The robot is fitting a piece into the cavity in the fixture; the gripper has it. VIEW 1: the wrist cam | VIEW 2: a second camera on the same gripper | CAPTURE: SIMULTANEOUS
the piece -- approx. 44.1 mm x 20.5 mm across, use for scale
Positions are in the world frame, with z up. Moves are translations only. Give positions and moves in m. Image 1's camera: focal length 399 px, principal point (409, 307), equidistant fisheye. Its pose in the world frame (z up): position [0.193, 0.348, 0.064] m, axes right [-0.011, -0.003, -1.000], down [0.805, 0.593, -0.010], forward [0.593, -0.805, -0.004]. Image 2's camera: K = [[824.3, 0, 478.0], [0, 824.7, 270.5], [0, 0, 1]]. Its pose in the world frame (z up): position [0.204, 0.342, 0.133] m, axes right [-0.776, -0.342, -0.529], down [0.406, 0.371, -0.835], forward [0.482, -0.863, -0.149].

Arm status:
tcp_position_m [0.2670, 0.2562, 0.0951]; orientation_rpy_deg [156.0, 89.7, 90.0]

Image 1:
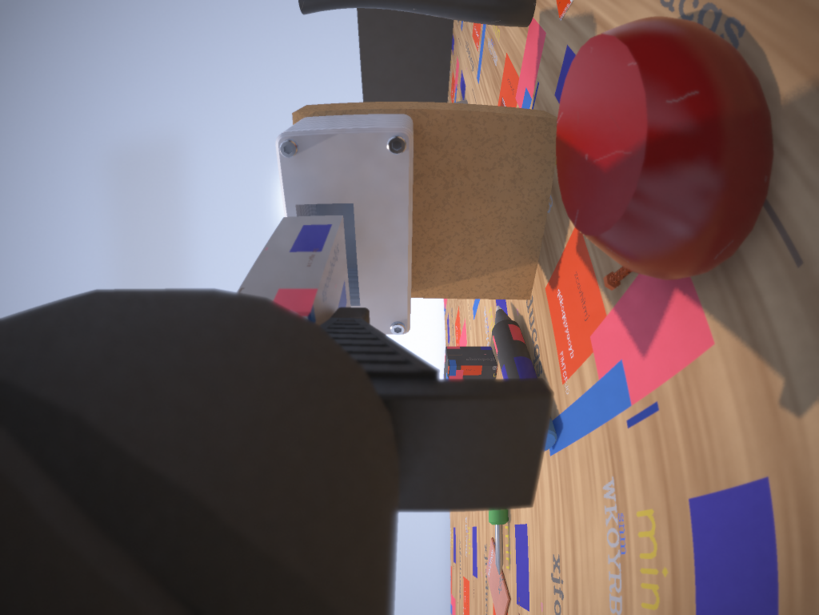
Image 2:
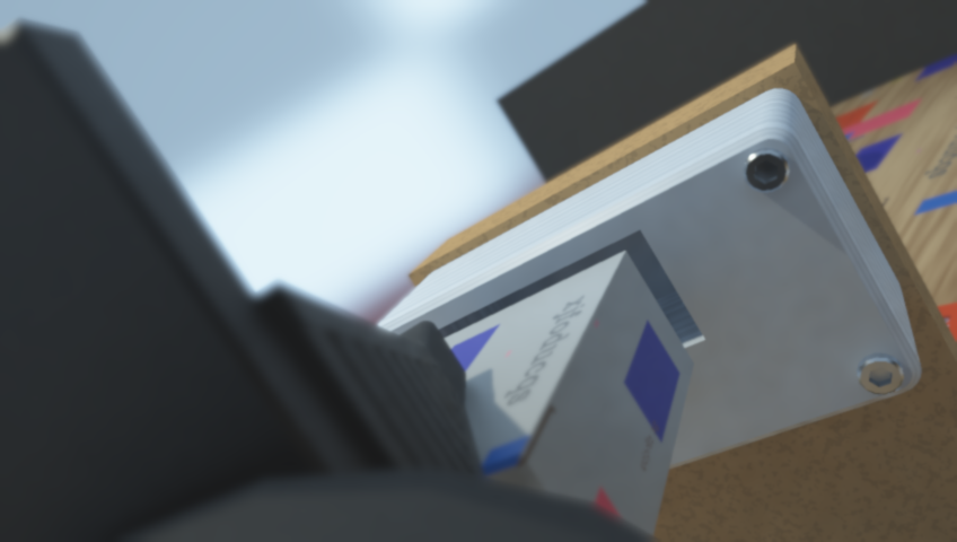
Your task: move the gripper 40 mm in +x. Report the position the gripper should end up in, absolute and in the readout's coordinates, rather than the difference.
[0.3070, 0.2562, 0.0951]

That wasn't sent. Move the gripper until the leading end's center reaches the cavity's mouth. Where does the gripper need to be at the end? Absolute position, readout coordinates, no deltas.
[0.2680, 0.2447, 0.0937]
